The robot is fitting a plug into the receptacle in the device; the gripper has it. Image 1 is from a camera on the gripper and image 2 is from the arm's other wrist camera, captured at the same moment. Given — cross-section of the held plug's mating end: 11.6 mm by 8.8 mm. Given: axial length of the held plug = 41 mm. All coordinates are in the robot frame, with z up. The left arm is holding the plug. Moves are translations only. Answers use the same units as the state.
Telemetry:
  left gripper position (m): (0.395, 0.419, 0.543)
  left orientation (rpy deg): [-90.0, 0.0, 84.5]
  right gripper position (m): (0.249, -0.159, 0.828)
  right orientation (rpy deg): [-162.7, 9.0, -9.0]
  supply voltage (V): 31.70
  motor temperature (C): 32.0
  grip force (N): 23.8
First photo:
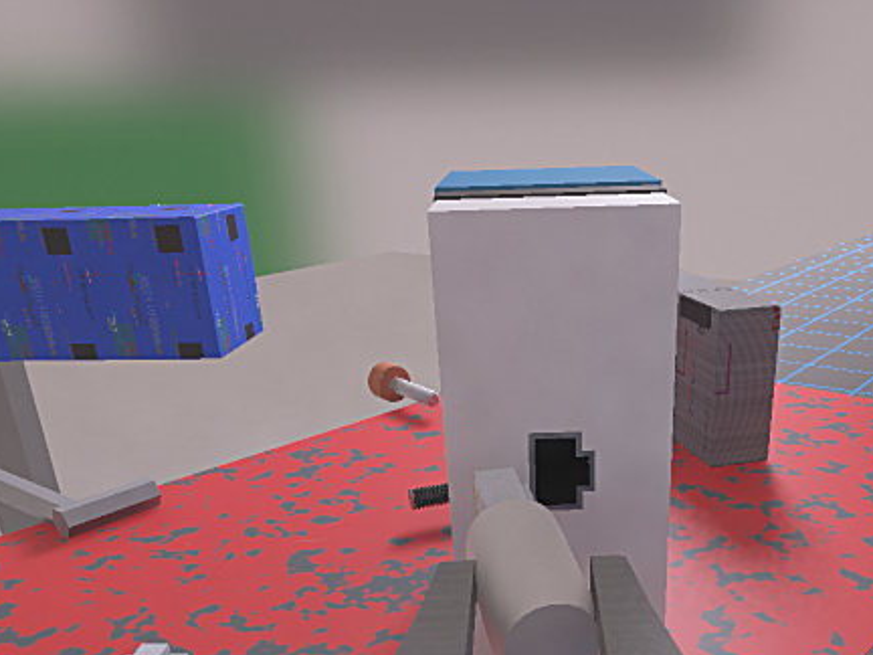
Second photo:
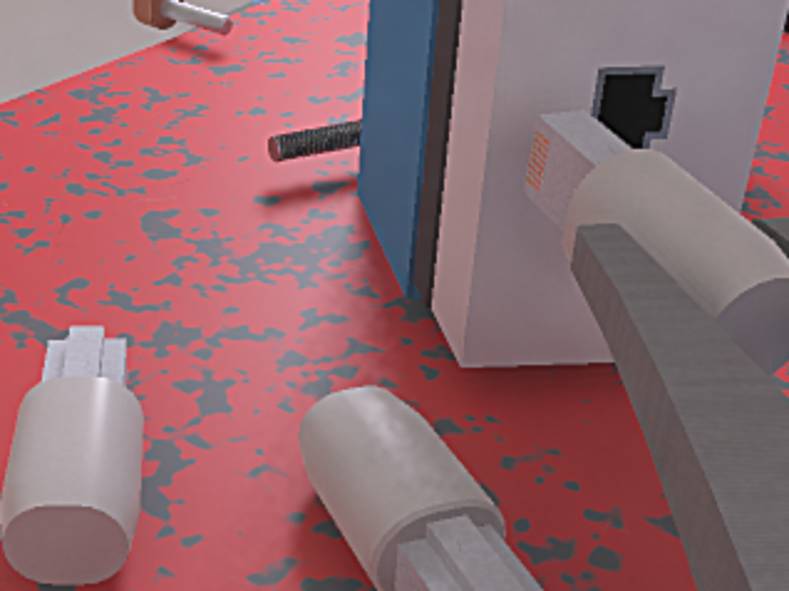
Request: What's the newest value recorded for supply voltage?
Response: 31.70 V
